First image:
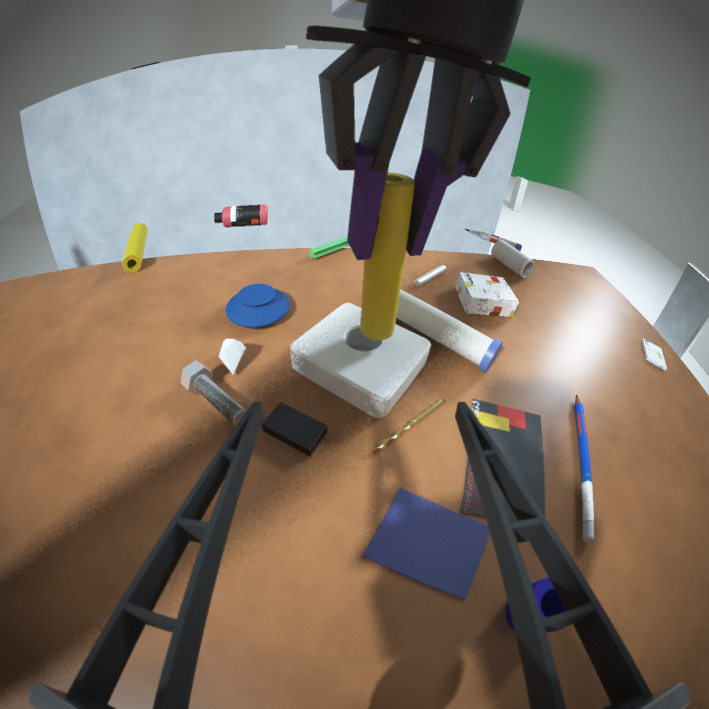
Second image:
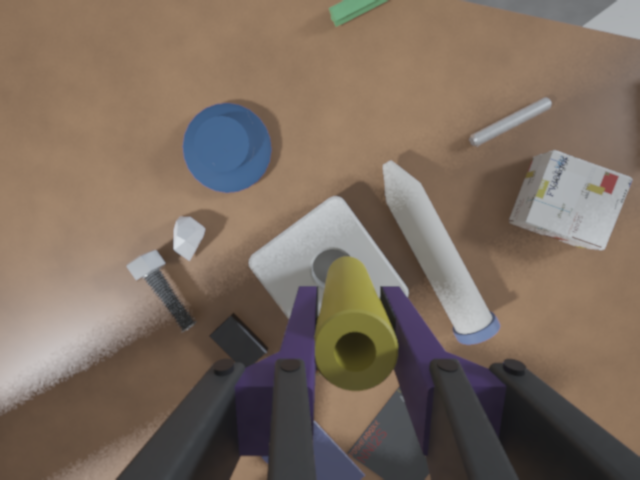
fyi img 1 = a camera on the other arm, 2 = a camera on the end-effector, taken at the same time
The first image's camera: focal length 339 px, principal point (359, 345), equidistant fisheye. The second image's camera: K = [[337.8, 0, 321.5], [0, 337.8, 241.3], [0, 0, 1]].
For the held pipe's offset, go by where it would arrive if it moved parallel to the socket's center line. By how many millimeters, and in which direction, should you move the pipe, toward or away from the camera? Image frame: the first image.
1.6 mm toward the camera

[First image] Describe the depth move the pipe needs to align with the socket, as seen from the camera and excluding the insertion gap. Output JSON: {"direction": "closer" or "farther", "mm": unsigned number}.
{"direction": "closer", "mm": 1.6}

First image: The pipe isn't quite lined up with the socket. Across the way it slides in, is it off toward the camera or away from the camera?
away

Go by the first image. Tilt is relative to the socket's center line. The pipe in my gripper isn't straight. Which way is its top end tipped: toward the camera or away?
Toward the camera.

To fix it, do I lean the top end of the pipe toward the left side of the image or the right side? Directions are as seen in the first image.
Right side

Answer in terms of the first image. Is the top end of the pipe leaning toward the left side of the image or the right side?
Left side

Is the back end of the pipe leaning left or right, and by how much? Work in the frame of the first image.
Left, 2°

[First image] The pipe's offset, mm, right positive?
8.8 mm

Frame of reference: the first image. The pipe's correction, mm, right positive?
-8.8 mm

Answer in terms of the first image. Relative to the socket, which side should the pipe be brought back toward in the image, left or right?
Left
